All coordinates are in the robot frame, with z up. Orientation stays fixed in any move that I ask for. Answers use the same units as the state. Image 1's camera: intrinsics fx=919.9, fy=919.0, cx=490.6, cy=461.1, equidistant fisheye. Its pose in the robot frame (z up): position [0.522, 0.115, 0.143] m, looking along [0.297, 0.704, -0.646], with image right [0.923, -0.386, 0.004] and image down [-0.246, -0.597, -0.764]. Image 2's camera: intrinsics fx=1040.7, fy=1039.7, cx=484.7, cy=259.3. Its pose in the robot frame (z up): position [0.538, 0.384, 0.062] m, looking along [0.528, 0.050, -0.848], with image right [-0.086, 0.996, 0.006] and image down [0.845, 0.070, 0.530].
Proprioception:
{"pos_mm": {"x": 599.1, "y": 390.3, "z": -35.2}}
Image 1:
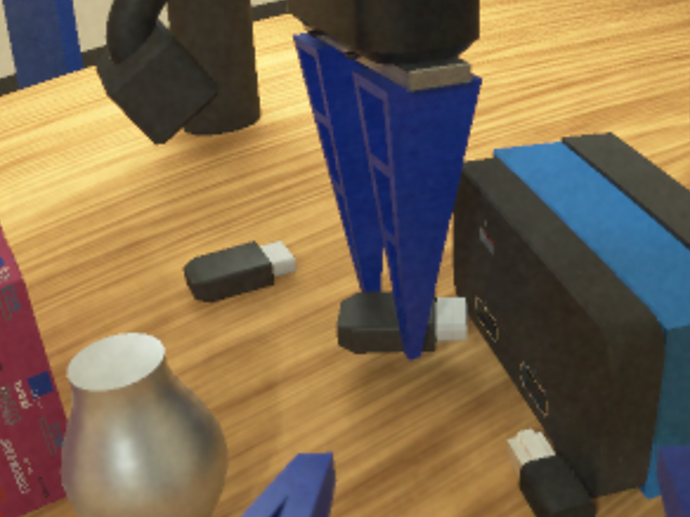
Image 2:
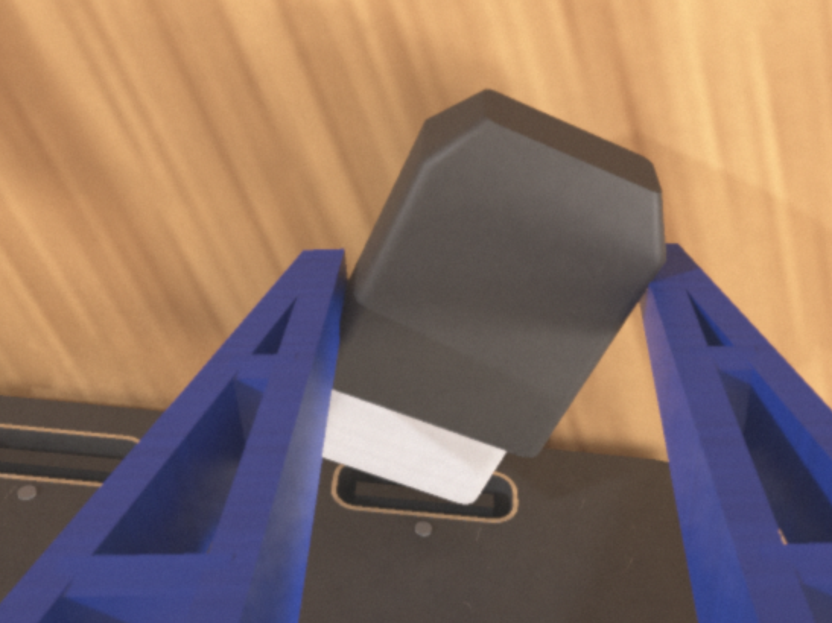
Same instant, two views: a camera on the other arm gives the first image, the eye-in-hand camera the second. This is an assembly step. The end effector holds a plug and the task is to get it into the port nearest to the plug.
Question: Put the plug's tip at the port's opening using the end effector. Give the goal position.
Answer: {"x": 608.5, "y": 394.6, "z": -39.9}
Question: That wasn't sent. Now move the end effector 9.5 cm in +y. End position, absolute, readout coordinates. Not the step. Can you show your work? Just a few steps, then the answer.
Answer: Now at {"x": 599.1, "y": 390.3, "z": -35.2}
Move by {"x": 0.0, "y": 95.0, "z": 0.0}
x: 599.1 + 0.0 = 599.1
y: 390.3 + 95.0 = 485.3
z: -35.2 + 0.0 = -35.2
Answer: {"x": 599.1, "y": 485.3, "z": -35.2}
